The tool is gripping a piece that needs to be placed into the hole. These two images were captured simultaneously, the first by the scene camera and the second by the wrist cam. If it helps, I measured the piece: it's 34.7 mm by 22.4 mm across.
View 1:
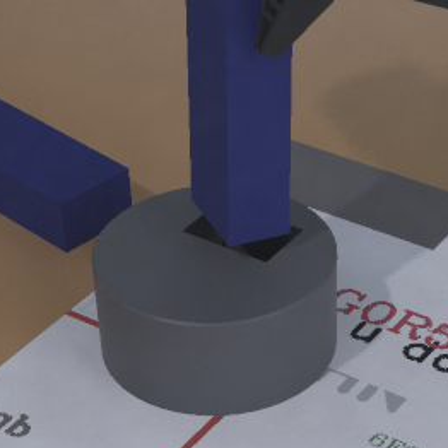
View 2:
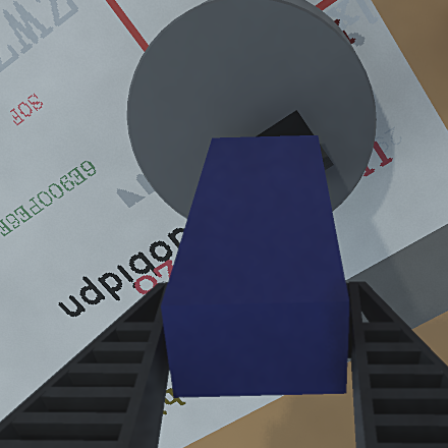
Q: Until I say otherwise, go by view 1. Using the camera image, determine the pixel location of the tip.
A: (239, 215)
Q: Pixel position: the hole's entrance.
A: (242, 230)
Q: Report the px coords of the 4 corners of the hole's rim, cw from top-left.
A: (181, 231), (220, 200), (303, 229), (266, 262)
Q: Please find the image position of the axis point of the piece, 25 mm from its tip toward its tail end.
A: (239, 151)
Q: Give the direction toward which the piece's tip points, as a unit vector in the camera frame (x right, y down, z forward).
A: [-0.01, 0.79, 0.61]
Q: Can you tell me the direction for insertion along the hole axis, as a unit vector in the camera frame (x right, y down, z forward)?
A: [0.01, 0.76, 0.65]
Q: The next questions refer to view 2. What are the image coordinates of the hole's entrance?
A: (272, 165)
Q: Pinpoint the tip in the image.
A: (266, 168)
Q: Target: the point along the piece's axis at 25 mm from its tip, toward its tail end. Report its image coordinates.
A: (264, 200)
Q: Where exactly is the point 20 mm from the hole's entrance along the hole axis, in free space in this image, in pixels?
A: (269, 186)
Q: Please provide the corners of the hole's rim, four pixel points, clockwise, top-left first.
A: (211, 165), (296, 109), (333, 164), (250, 216)
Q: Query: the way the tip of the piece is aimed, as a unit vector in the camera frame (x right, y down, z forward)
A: [-0.01, -0.43, 0.90]
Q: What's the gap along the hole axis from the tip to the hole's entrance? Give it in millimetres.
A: 7.7 mm
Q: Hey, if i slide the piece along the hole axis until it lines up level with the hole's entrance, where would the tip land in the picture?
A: (267, 160)
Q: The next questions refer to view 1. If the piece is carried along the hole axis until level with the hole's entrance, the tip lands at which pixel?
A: (240, 234)
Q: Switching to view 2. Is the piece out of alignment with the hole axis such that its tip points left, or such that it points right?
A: Left
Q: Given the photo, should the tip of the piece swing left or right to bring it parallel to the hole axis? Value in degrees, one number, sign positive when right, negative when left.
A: 2
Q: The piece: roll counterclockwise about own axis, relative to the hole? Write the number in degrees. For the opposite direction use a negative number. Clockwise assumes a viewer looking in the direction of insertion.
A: -33
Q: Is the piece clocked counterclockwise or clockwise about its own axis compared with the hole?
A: Clockwise
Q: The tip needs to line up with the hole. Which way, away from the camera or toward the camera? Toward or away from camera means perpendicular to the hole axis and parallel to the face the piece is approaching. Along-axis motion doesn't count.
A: Away
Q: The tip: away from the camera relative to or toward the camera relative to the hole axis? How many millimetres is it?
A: Toward, 1.3 mm
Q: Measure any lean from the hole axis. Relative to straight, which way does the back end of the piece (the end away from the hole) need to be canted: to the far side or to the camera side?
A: Camera side
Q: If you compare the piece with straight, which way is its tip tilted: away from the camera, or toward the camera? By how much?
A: Toward the camera, 2 degrees
